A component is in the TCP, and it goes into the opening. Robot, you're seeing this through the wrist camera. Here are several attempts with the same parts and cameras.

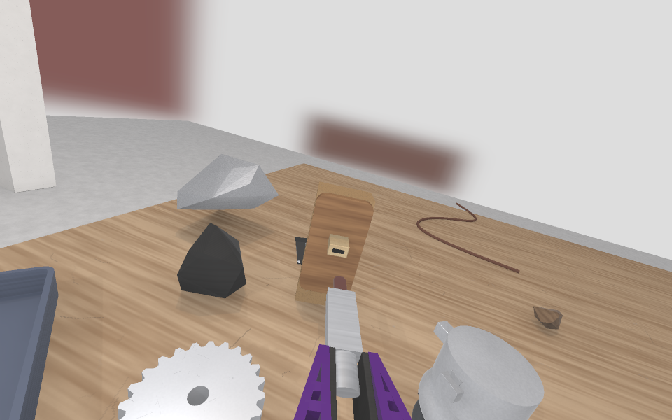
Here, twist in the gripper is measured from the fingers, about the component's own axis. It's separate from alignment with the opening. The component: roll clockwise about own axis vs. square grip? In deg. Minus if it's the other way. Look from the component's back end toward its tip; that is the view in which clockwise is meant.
0
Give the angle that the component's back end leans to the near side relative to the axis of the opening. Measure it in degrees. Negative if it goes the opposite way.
0
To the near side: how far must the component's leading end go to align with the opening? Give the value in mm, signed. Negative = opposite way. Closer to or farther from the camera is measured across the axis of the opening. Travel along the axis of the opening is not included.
0.0
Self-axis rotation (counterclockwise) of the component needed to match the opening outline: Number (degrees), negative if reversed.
0
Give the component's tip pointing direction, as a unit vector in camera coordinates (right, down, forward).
[-0.02, -0.36, 0.93]
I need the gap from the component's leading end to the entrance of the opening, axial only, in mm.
26.5 mm

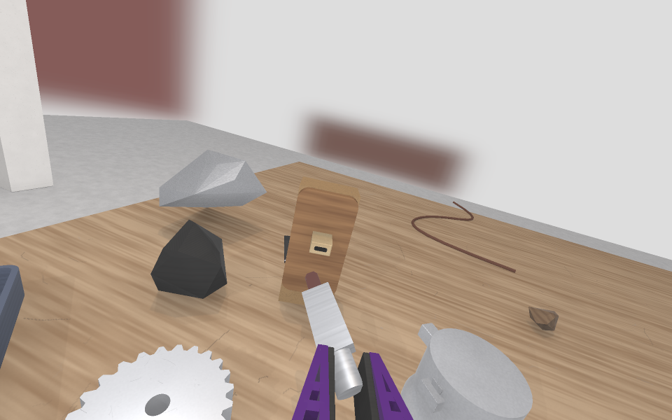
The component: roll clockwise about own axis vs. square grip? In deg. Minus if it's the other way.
-26
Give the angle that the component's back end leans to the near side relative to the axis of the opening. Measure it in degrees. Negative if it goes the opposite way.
-3
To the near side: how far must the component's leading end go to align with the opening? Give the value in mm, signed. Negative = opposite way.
+1.8
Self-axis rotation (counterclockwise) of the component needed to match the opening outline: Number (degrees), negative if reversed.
-26
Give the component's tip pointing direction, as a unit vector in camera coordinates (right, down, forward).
[-0.29, -0.41, 0.86]
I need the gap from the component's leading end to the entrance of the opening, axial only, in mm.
21.9 mm

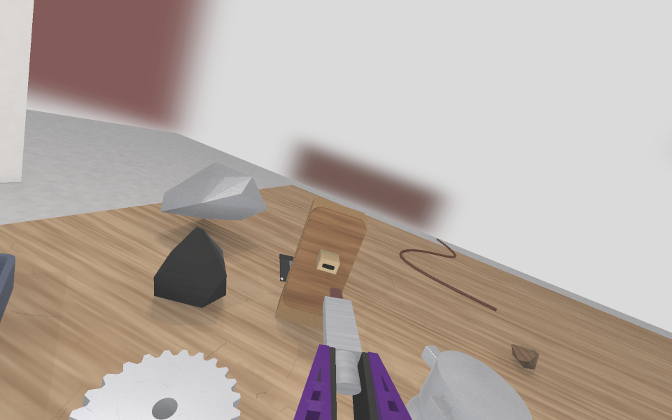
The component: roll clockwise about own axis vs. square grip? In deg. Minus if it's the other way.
0
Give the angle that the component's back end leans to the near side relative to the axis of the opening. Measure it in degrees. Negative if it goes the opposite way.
+2
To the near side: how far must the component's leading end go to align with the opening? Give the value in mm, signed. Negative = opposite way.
+1.9
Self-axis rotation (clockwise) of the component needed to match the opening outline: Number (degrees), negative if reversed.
+7
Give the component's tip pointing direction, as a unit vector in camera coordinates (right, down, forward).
[-0.06, -0.23, 0.97]
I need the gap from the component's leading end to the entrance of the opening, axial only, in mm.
21.1 mm

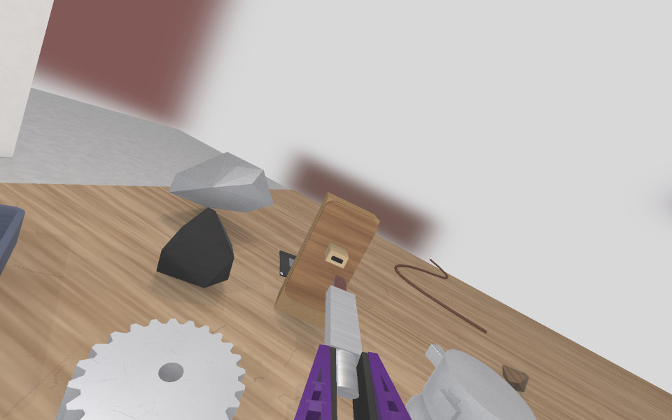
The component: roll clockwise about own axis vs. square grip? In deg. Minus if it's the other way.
+14
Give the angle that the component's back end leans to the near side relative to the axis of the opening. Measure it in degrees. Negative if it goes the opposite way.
-8
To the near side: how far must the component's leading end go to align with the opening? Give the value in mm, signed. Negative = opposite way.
-0.1
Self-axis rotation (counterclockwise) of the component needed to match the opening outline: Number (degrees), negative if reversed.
0
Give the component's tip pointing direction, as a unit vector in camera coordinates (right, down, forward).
[-0.02, -0.36, 0.93]
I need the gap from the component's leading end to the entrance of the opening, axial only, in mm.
23.0 mm

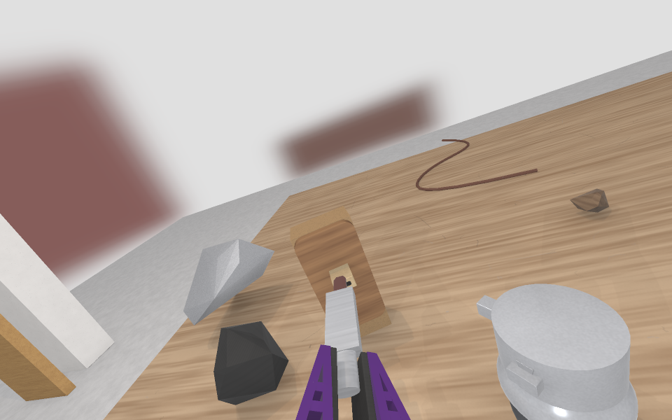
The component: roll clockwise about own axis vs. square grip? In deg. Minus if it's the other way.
-30
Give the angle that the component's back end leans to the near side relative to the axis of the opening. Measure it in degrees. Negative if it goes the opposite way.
-1
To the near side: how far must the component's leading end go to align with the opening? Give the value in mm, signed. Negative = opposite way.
-10.9
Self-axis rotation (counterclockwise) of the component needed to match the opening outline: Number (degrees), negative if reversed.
+3
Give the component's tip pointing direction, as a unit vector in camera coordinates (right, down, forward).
[-0.02, -0.36, 0.93]
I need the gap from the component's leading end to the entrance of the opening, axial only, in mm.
7.6 mm

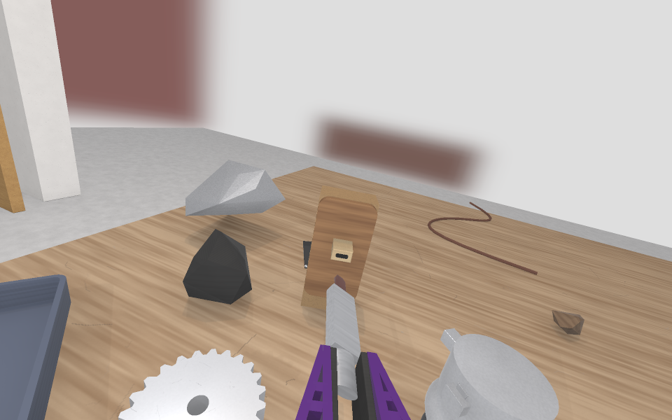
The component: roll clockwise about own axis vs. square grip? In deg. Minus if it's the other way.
+29
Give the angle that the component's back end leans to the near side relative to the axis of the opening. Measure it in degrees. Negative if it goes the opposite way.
0
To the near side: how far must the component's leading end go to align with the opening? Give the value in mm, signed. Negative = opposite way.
-1.0
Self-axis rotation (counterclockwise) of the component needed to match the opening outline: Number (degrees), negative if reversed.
+31
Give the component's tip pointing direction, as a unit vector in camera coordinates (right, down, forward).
[-0.02, -0.36, 0.93]
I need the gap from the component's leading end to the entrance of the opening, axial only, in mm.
22.8 mm

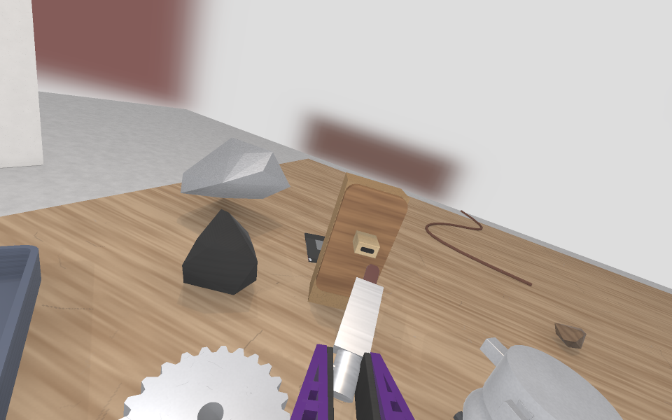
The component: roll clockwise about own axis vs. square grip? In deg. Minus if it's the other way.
-2
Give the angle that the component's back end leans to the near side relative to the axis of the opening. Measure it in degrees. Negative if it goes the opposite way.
-6
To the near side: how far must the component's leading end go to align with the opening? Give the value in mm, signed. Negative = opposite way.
+0.8
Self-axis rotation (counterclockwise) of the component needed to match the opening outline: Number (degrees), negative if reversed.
-4
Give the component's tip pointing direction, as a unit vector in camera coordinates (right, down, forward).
[0.30, -0.51, 0.81]
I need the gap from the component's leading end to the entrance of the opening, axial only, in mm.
14.5 mm

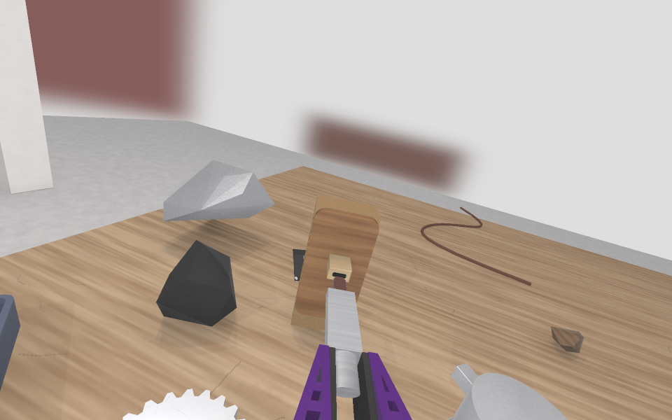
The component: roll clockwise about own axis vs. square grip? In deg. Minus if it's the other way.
+1
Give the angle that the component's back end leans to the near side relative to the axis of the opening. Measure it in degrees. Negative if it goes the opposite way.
0
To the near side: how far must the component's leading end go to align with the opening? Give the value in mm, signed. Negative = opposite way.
-2.0
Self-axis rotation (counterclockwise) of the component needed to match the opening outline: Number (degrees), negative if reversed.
+1
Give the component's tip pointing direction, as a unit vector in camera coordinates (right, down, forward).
[-0.02, -0.35, 0.94]
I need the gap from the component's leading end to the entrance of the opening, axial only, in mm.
5.0 mm
